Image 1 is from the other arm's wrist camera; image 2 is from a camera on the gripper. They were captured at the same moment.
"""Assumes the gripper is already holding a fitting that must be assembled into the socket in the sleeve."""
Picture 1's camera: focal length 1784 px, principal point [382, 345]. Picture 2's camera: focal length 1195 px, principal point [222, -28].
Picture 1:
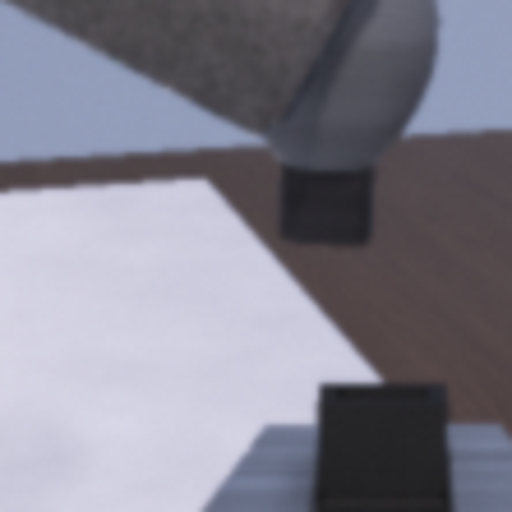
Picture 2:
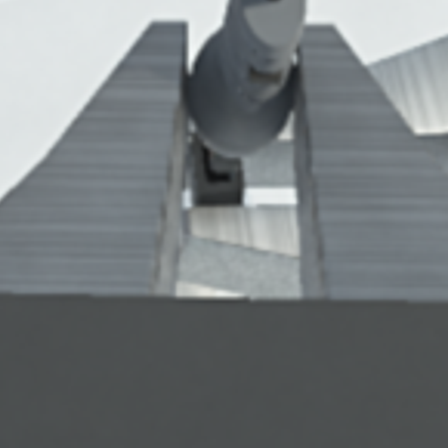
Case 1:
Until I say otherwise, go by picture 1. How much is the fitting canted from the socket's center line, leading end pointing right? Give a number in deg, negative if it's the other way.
-1.4

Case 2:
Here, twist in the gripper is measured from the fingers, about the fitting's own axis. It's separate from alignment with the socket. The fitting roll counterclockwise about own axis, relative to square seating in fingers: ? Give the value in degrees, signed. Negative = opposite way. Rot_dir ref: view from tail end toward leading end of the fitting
+0.2

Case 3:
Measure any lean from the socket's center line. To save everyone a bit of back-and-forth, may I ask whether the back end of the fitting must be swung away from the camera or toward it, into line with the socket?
Away

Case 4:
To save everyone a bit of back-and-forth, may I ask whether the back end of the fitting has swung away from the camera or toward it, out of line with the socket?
Toward
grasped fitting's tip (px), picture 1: [326, 238]
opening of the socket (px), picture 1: [382, 393]
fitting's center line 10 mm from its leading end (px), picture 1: [329, 105]
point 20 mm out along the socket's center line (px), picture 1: [382, 128]
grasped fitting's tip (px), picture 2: [223, 149]
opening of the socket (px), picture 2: [217, 159]
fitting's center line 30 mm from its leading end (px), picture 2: [261, 21]
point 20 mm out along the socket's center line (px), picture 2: [219, 91]
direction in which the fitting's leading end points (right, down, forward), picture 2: [-0.14, 0.59, 0.80]
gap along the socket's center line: 12 mm
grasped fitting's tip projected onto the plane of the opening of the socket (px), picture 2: [222, 186]
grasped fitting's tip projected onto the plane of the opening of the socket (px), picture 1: [327, 393]

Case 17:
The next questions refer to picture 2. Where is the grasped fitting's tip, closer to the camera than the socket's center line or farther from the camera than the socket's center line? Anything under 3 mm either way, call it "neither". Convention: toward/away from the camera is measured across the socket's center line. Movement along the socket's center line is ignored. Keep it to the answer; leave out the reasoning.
closer

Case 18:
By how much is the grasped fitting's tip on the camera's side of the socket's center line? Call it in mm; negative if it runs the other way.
+4
